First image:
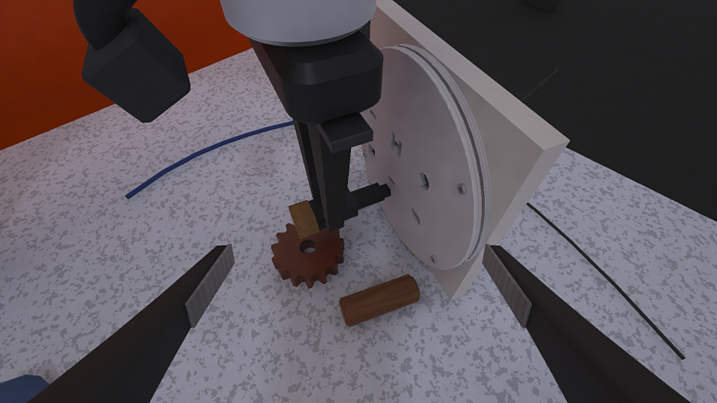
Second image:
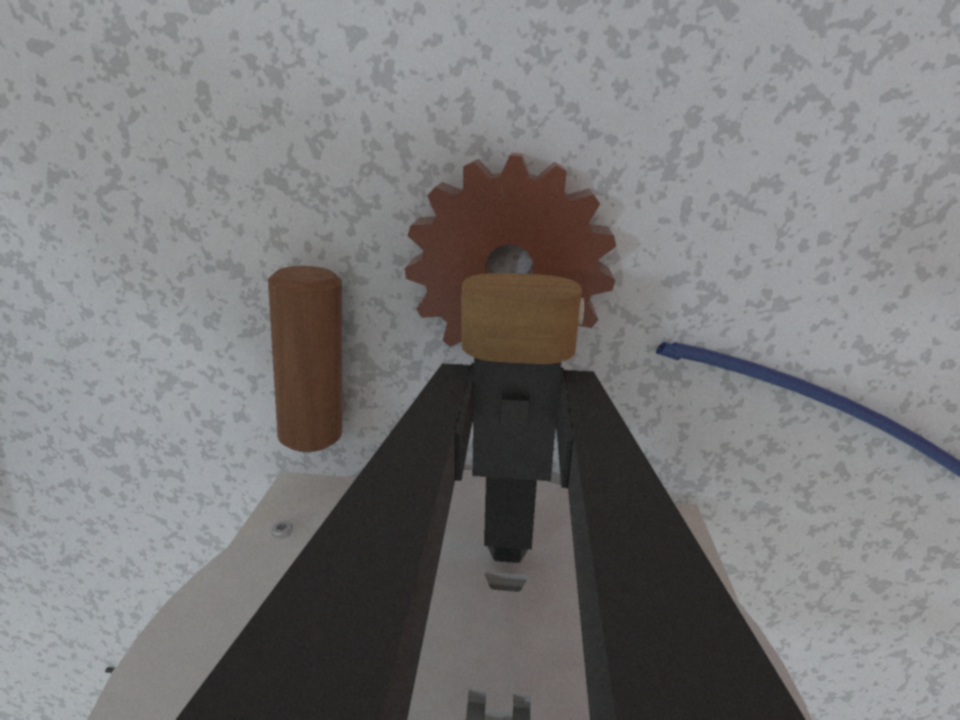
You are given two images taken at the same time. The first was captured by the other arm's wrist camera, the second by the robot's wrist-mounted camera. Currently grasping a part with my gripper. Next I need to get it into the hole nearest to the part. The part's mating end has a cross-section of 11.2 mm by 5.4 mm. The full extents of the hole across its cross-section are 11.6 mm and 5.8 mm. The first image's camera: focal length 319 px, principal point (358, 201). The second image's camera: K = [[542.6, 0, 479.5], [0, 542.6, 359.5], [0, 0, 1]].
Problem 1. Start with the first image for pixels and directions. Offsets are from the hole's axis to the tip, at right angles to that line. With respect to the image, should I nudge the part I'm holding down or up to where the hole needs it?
up
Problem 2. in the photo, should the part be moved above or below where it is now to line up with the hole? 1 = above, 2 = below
1
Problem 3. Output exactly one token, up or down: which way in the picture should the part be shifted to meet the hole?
up
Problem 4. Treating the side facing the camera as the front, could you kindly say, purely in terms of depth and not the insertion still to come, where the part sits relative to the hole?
Behind it
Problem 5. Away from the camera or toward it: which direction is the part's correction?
Toward the camera.
